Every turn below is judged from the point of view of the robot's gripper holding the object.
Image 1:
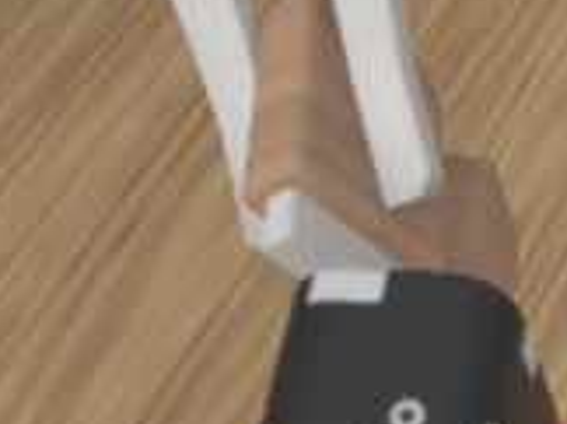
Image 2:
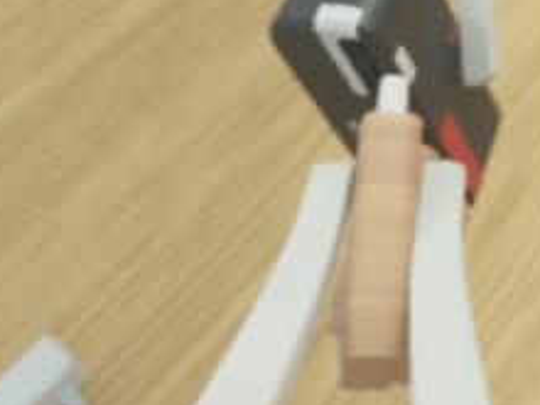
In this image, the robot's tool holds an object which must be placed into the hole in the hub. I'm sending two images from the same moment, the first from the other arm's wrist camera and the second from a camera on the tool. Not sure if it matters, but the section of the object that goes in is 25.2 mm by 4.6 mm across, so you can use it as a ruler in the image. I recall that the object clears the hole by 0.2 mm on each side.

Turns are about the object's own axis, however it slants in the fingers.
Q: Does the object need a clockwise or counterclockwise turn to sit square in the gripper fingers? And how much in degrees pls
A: 11° counterclockwise
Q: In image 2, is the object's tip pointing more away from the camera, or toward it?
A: Away
